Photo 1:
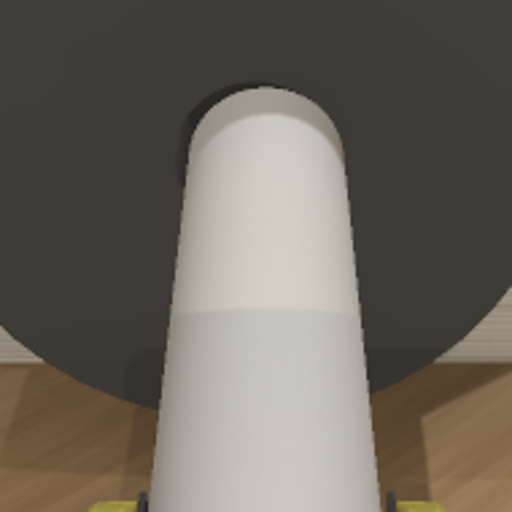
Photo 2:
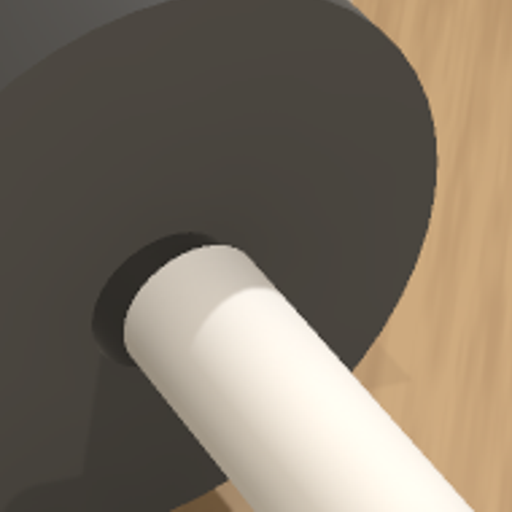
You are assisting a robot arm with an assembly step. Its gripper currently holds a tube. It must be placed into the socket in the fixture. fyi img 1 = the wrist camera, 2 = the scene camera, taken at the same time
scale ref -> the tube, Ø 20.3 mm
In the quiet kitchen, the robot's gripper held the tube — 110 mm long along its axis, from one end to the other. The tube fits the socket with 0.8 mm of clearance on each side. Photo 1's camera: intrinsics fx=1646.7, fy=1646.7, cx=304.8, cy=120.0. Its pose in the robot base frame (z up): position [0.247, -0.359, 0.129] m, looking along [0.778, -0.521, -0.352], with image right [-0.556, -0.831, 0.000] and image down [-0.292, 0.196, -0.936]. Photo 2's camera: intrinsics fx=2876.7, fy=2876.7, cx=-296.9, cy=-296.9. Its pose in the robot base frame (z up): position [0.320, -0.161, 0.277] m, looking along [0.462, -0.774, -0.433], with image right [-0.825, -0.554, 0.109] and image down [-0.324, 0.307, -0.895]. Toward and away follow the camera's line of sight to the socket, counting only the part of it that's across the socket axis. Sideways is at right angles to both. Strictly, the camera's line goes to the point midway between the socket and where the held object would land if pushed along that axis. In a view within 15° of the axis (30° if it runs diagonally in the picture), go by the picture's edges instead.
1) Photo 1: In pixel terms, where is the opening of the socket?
(255, 158)
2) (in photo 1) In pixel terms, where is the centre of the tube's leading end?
(266, 159)
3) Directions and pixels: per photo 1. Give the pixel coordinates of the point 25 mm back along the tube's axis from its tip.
(265, 244)
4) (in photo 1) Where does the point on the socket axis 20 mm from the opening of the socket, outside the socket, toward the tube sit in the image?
(251, 219)
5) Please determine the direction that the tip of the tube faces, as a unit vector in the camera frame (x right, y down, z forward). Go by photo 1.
[-0.02, -0.38, 0.93]
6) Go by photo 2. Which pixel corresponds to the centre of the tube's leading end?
(190, 307)
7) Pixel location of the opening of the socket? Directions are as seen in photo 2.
(164, 300)
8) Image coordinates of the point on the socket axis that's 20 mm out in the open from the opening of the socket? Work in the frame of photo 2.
(243, 395)
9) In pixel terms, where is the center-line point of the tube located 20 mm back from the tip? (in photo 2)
(274, 406)
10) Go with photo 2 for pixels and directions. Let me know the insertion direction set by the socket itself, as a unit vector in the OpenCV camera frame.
[-0.38, -0.44, 0.81]
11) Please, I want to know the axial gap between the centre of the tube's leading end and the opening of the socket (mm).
3.9
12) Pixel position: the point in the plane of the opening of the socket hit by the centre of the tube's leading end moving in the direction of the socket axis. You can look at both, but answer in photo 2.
(175, 289)
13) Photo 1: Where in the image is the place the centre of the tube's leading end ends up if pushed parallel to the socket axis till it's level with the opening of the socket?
(266, 148)
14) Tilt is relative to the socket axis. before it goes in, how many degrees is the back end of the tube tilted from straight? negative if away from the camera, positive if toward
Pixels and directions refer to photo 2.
-2°
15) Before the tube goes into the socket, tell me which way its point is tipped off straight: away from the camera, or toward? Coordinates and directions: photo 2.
Toward
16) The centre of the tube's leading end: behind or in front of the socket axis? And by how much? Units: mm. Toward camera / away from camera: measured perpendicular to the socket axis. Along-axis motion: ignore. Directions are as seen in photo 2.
0.1 mm in front
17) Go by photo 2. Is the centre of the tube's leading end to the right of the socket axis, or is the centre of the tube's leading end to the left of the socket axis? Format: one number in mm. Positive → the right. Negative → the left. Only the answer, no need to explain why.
2.1
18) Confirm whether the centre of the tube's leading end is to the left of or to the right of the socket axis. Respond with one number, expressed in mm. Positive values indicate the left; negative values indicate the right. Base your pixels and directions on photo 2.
-2.1
